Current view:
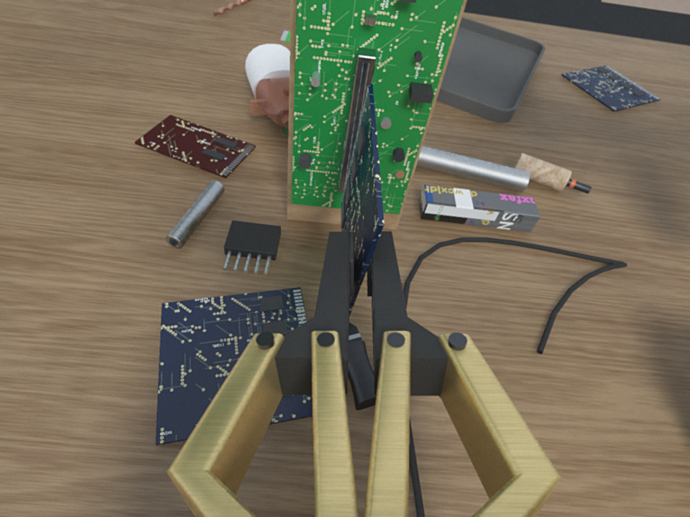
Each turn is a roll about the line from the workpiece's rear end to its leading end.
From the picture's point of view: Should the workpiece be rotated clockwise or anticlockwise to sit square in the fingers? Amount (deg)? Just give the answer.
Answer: anticlockwise, 10.9°

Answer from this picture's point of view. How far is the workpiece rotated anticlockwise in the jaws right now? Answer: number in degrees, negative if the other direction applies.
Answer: -10.9
